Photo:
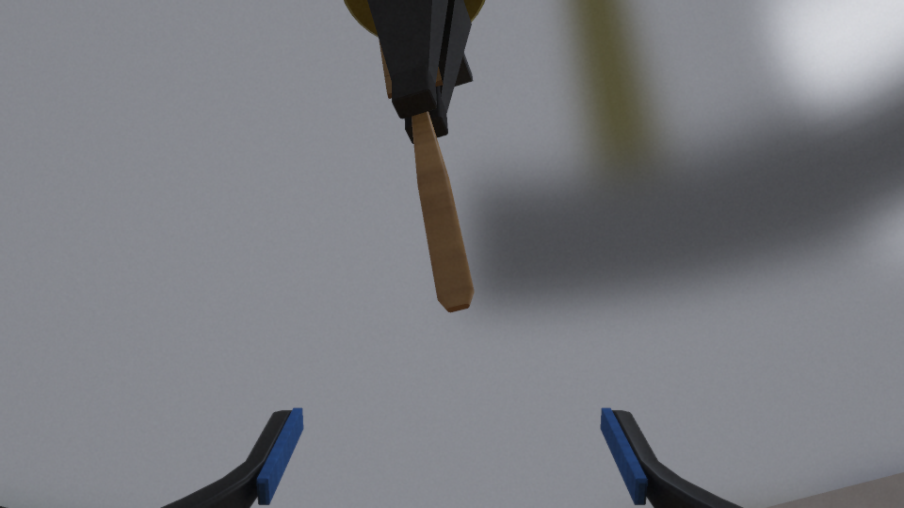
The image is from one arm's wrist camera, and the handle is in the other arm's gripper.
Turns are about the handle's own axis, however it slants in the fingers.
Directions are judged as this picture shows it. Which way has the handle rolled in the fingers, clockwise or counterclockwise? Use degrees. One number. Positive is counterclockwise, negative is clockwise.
-7

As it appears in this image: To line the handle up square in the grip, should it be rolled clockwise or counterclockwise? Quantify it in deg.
Counterclockwise, 7°

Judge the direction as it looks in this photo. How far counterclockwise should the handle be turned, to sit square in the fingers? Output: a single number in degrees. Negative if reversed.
7
